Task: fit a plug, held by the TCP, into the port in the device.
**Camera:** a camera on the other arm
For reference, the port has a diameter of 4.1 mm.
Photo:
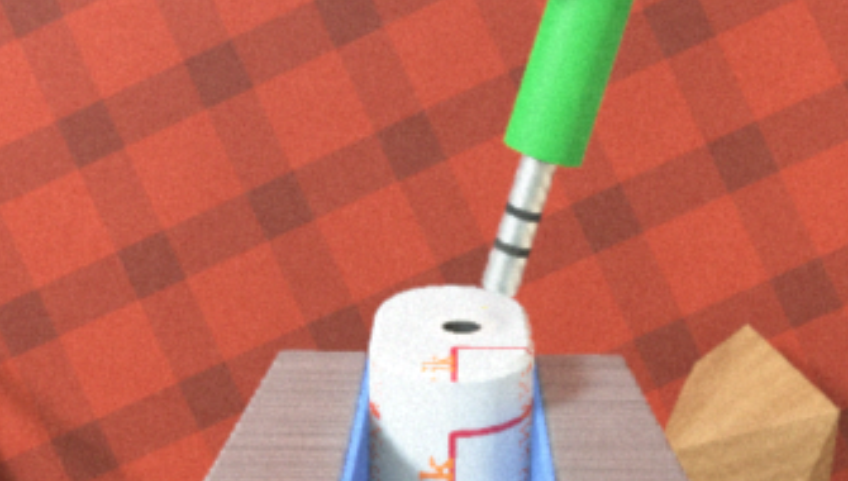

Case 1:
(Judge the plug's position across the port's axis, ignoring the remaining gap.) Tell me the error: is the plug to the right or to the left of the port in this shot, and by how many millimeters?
To the right, 3 millimeters
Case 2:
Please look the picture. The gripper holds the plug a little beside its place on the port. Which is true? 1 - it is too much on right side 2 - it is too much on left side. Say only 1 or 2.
1
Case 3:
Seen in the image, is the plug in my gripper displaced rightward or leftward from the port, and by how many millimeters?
Rightward, 3 mm
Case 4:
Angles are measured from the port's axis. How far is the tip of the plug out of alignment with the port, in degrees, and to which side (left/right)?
16.3 degrees, left
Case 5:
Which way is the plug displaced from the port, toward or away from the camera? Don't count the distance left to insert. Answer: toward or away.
toward
